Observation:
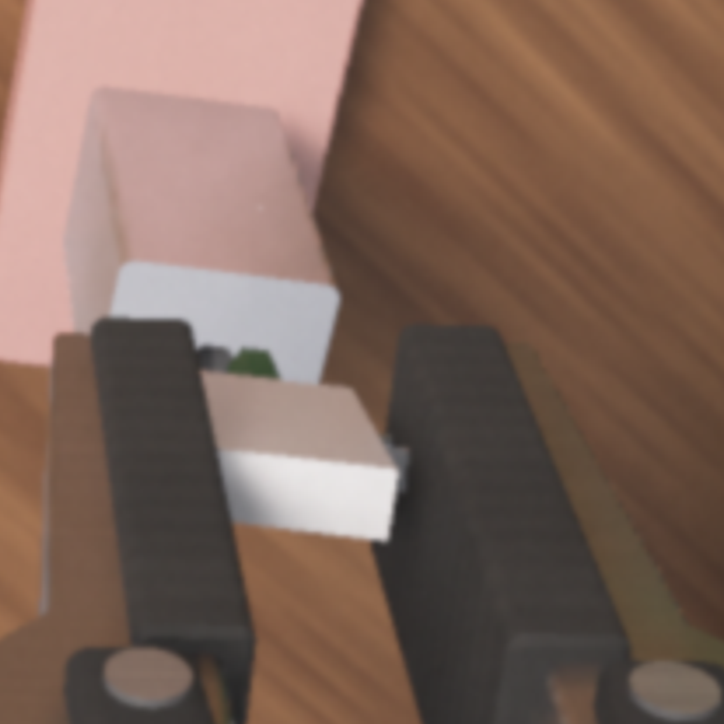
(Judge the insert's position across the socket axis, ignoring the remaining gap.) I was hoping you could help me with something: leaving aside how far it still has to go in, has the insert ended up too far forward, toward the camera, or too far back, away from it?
forward
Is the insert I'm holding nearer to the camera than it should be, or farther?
It's nearer than it should be.
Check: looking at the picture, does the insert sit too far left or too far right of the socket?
Too far right
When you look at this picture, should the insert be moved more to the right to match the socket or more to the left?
left
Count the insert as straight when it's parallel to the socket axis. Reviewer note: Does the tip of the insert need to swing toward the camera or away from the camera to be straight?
The tip needs to swing 17° toward the camera.
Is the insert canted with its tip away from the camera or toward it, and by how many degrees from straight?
Tip away from the camera, 17°
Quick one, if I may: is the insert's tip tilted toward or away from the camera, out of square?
Away
